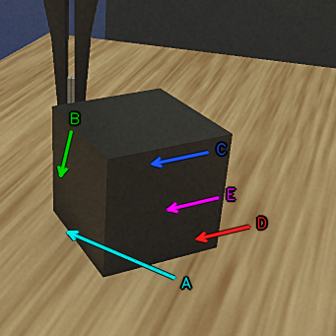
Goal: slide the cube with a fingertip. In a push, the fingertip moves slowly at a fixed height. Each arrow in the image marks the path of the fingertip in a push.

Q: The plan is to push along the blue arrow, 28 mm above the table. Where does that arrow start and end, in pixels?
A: From (207, 152) to (152, 163)

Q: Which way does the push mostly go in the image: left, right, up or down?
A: left

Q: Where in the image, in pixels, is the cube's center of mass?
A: (133, 176)

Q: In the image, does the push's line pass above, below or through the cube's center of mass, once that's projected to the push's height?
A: Above it

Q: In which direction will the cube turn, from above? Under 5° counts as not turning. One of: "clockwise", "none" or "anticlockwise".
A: anticlockwise
